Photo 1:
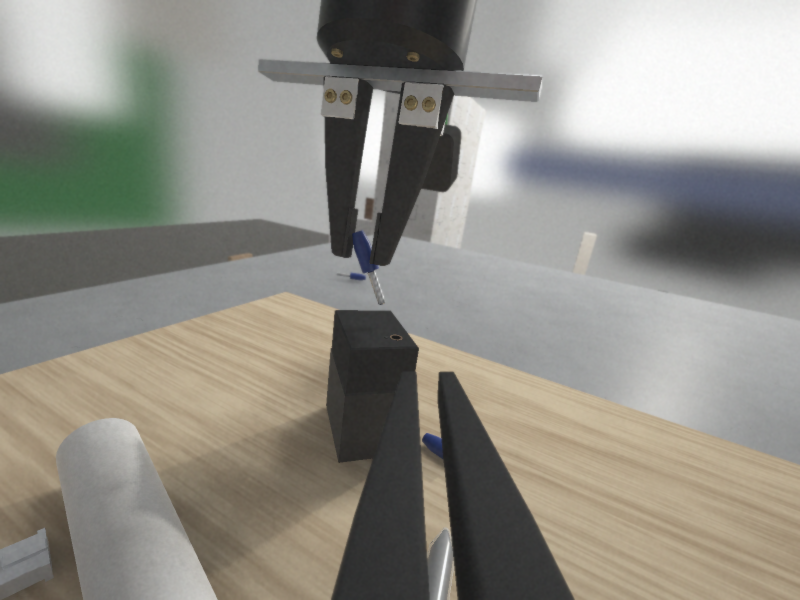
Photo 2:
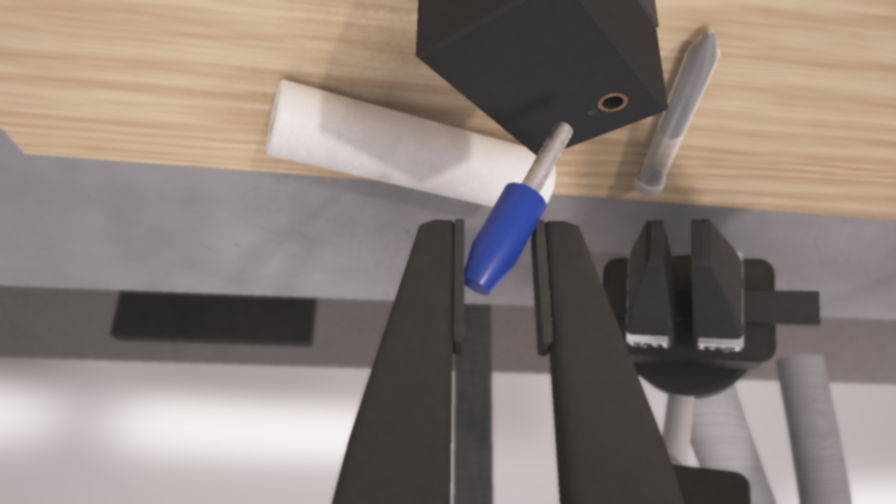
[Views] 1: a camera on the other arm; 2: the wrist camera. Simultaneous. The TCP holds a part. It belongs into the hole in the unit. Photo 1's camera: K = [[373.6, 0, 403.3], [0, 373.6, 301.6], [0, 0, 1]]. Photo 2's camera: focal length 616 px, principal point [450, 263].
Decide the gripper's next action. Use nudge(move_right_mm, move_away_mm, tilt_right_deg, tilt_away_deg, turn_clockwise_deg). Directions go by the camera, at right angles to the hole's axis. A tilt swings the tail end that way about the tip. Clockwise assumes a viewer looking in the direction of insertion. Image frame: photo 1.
nudge(9.1, -11.9, 26, -10, 0)
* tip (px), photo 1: [382, 304]
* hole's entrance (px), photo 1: [396, 337]
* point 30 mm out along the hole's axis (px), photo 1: [404, 279]
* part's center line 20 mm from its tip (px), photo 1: [369, 267]
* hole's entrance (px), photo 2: [612, 102]
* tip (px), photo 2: [564, 126]
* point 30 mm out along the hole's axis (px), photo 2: [625, 226]
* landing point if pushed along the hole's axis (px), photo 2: [561, 77]
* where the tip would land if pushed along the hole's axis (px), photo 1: [379, 325]

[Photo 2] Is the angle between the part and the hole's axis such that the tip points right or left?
right

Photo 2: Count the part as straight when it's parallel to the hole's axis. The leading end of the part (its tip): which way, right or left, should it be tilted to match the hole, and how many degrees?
Left, 26.8°
